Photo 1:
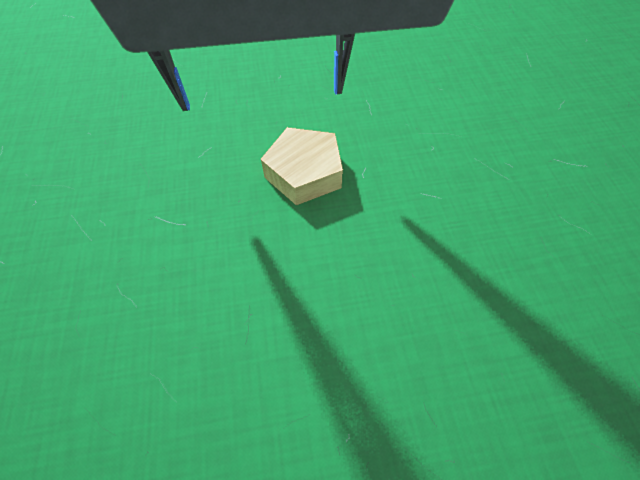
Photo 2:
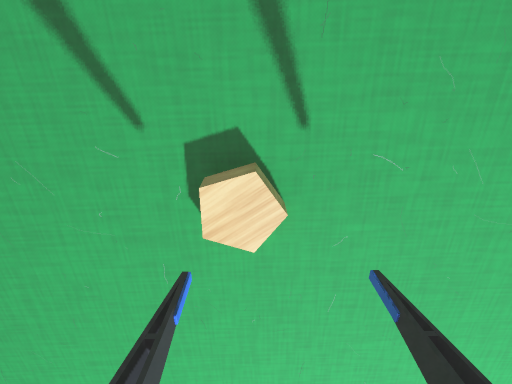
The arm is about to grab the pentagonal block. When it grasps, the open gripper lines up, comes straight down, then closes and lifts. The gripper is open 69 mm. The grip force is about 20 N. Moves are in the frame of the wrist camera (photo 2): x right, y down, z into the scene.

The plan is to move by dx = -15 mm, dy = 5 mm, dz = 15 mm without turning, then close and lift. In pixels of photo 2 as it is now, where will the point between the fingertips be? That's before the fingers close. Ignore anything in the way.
(243, 275)

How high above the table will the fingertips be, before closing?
31 mm

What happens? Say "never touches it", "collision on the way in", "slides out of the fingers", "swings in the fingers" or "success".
never touches it

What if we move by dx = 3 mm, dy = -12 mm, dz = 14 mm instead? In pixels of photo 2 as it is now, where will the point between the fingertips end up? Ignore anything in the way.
(283, 236)

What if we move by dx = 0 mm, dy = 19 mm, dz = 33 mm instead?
(274, 289)
